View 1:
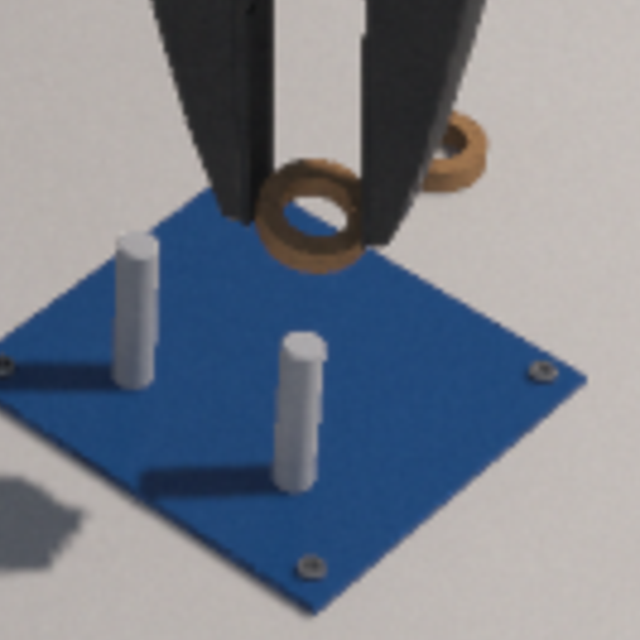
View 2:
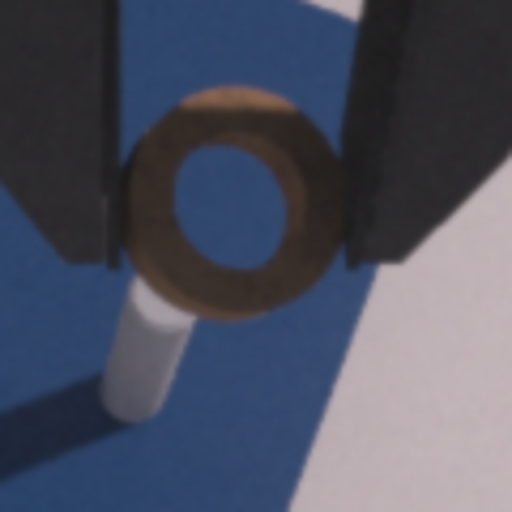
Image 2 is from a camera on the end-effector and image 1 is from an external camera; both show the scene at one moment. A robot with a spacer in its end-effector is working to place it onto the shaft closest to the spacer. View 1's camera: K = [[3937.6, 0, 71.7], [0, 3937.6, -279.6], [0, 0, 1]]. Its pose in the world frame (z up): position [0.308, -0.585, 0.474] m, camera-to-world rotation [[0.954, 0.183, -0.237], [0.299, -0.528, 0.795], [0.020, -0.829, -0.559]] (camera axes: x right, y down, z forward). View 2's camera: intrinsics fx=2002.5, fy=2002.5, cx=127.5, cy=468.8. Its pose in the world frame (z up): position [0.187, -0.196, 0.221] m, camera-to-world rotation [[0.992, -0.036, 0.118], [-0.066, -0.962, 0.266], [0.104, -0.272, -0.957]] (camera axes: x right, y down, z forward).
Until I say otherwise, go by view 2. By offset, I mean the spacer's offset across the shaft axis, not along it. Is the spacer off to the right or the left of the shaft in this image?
The right

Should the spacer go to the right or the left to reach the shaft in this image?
The left

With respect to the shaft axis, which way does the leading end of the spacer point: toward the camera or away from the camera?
away

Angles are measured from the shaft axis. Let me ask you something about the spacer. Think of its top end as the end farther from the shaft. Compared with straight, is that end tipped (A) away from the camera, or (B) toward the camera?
B

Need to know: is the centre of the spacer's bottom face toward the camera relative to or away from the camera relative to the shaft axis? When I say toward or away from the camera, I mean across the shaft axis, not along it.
toward

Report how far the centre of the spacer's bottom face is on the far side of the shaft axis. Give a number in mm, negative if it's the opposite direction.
-2.6

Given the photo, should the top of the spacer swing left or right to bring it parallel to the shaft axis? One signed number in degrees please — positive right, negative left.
-12

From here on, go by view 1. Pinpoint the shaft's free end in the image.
(302, 343)

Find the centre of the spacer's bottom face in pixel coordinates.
(313, 225)

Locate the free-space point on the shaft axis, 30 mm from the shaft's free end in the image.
(313, 199)

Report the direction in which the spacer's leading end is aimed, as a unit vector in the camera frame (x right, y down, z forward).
[-0.07, 0.66, 0.74]

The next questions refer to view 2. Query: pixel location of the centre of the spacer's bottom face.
(221, 212)

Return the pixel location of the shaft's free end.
(165, 295)

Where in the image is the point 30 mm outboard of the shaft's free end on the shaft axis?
(210, 163)

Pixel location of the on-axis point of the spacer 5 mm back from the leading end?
(239, 200)

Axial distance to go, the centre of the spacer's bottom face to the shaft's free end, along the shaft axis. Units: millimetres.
27.6 mm

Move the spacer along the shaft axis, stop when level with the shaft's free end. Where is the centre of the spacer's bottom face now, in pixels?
(177, 327)

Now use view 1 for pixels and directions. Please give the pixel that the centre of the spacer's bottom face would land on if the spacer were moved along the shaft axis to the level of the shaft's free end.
(303, 358)

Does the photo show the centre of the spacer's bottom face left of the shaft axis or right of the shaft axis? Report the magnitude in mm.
right, 0.3 mm
